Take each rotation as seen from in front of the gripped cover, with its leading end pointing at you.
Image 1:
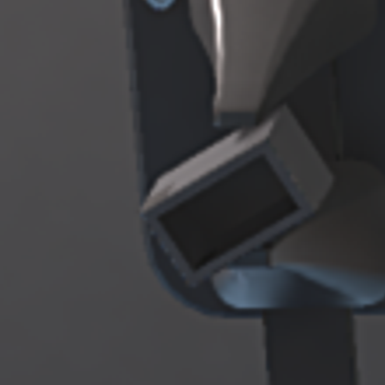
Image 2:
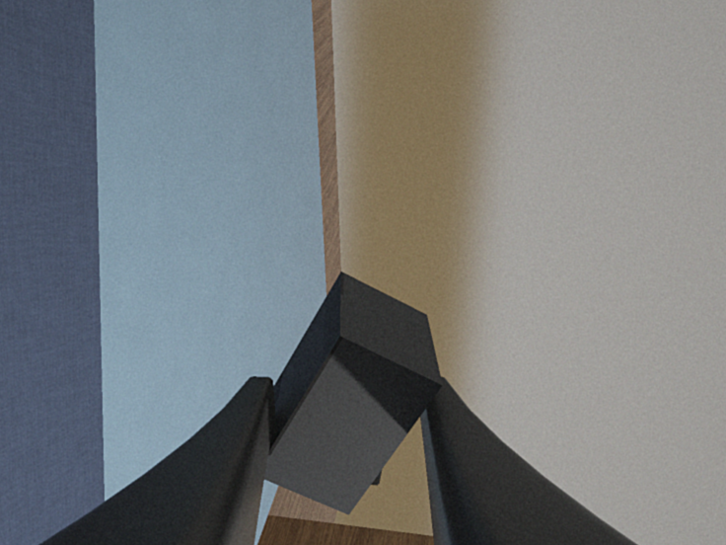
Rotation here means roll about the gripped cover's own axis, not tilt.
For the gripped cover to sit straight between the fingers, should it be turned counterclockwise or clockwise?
Clockwise
